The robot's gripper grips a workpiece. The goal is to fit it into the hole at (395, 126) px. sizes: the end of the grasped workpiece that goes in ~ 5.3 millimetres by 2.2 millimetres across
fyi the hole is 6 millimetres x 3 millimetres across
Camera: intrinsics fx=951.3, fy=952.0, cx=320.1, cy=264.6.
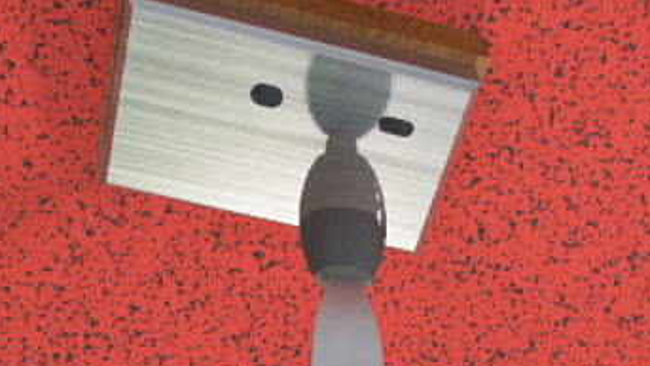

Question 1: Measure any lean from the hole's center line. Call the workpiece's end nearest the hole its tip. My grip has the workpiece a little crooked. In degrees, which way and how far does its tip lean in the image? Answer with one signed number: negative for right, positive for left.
-2°

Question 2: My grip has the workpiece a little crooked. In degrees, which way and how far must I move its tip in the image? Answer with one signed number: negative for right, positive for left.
2°

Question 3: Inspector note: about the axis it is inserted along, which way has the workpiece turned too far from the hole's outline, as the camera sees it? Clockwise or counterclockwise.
counterclockwise

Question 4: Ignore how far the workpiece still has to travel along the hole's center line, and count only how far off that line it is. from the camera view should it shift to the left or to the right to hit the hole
to the right

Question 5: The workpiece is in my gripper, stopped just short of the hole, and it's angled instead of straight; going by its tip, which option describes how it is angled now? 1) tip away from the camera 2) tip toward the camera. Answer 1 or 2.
2

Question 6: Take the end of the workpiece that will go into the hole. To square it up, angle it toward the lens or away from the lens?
Away from the lens

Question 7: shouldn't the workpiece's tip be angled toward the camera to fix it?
no
